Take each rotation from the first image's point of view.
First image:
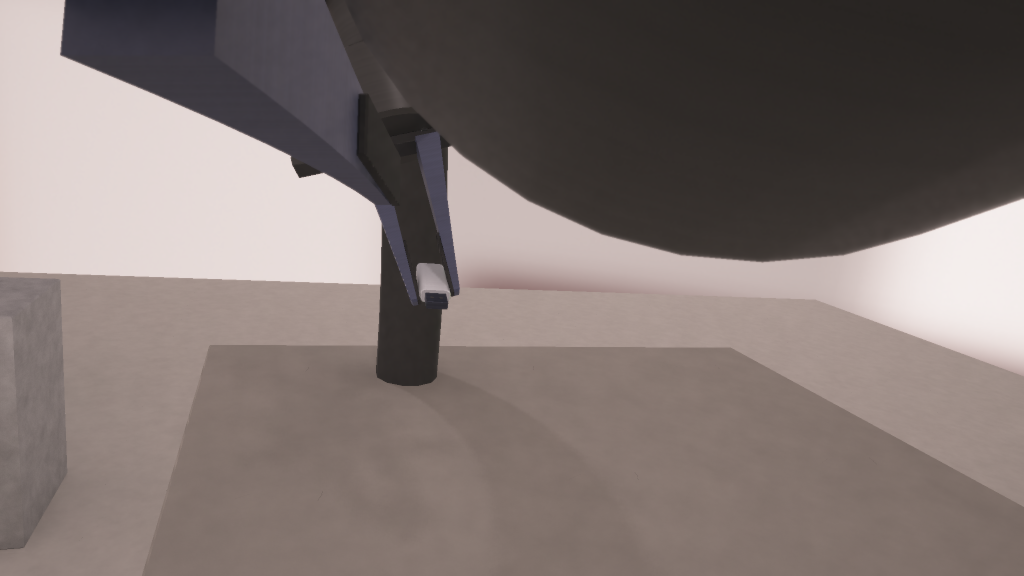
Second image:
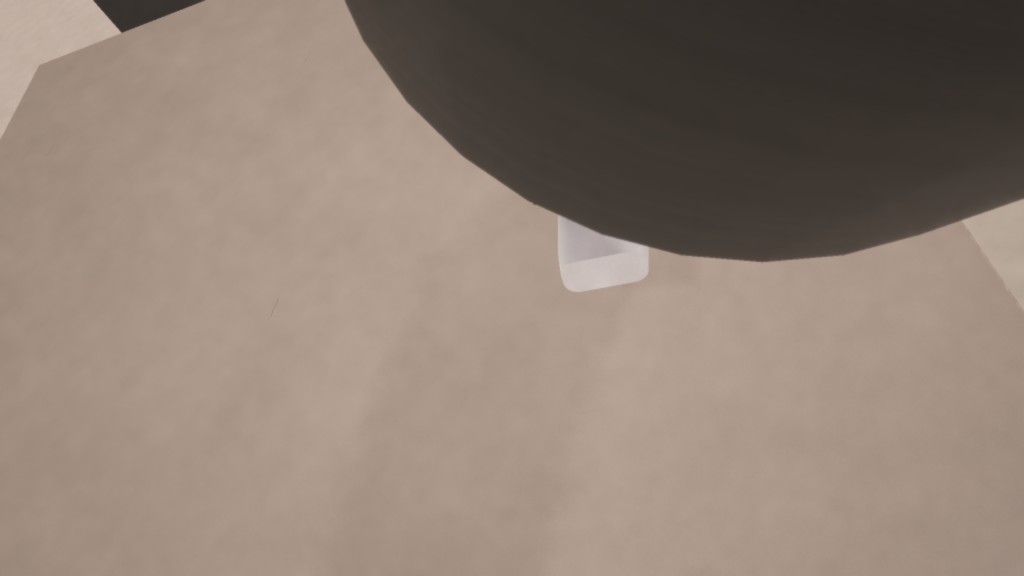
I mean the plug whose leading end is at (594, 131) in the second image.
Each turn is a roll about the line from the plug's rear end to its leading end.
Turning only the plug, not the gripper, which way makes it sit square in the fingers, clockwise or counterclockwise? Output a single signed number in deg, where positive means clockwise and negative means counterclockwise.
-17.3
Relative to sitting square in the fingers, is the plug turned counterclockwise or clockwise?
Clockwise
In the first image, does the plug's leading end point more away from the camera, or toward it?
Toward
